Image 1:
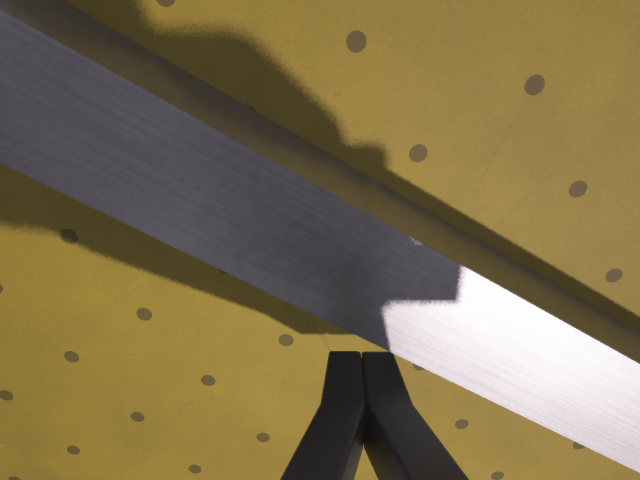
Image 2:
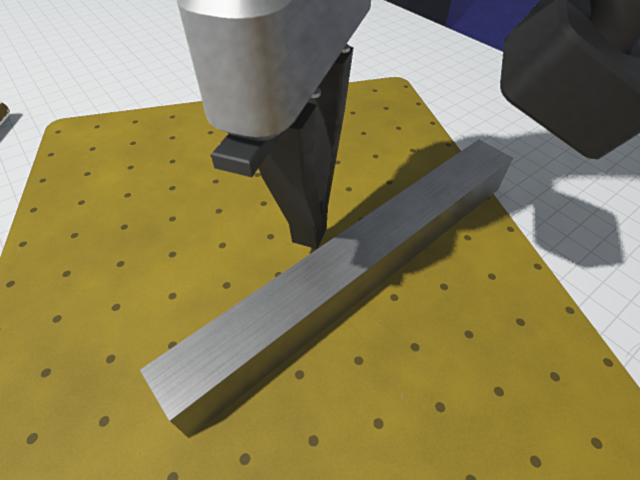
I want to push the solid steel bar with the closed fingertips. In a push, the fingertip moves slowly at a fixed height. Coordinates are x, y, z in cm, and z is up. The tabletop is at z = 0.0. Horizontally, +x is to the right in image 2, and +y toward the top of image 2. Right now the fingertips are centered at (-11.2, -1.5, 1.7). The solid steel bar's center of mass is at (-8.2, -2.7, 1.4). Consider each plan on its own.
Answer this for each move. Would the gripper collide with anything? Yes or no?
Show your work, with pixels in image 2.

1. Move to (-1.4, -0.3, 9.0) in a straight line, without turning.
Path of the gripper's tip: (309, 235) to (534, 103)
Height above the table: 1.7 cm to 9.0 cm
After 1.3 cm, a finger hits the solid steel bar at (337, 235).
Answer: Yes

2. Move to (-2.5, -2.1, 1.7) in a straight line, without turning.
Path of the gripper's tip: (309, 235) to (467, 243)
Height above the table: 1.7 cm to 1.7 cm
After 0.7 cm, a finger hits the solid steel bar at (330, 240).
Answer: Yes
